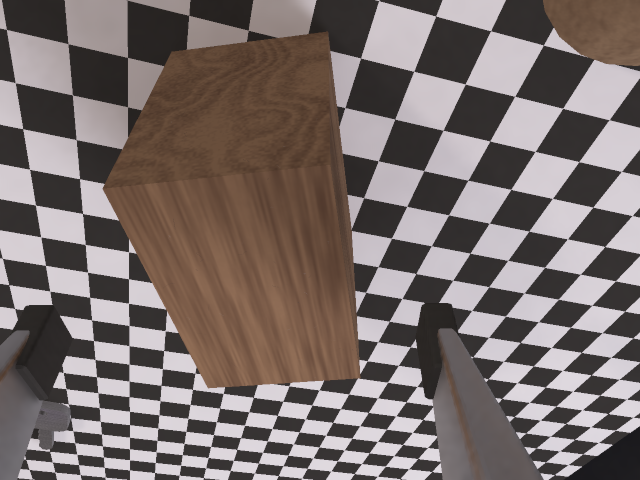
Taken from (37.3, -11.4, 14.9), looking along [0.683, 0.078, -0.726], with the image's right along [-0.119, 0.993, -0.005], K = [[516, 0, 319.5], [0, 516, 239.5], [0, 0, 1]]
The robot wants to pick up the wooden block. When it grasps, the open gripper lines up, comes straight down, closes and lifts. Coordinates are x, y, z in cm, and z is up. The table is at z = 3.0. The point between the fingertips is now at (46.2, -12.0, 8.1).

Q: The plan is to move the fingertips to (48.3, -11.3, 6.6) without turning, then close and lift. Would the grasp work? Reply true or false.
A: true

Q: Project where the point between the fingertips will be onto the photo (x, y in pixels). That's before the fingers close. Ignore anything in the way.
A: (275, 324)

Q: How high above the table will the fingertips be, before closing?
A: 3.6 cm

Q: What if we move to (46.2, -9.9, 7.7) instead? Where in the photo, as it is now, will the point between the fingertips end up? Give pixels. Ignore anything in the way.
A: (339, 313)

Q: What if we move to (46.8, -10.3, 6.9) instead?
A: (319, 301)
